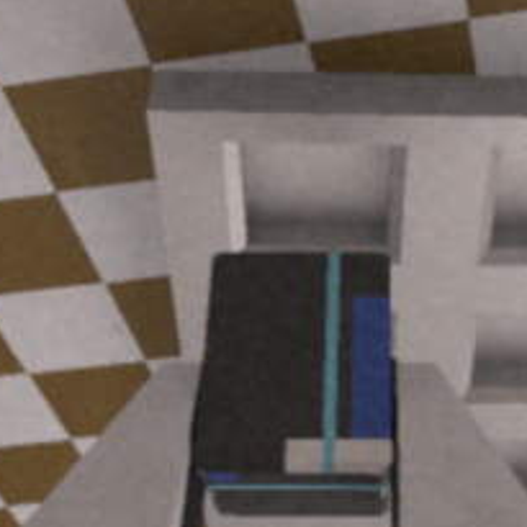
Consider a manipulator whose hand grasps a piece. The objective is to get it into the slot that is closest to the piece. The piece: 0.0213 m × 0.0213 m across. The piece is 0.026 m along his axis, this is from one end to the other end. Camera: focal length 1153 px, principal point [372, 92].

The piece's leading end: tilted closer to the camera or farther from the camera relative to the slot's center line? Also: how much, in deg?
15.0 degrees closer
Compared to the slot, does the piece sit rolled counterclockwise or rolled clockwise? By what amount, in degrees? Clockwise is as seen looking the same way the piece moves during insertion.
1.4 degrees counterclockwise
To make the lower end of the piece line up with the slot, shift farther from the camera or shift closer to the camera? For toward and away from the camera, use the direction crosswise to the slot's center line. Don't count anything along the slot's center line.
Farther
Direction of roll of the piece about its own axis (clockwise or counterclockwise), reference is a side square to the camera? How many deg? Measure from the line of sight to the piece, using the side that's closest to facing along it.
3.7 degrees counterclockwise
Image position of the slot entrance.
[315, 206]
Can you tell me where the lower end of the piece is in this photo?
[306, 285]
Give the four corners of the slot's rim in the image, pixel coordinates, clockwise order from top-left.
[237, 152], [393, 154], [387, 256], [245, 253]
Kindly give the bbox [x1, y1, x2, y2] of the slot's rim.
[237, 152, 393, 256]
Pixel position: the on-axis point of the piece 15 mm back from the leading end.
[301, 400]
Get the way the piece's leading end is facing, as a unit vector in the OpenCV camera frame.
[0.01, -0.84, 0.55]
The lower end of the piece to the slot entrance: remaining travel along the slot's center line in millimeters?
22.4 mm
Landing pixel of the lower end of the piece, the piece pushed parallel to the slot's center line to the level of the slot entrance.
[312, 160]
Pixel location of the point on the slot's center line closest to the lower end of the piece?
[309, 330]
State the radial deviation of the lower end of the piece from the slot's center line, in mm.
9.5
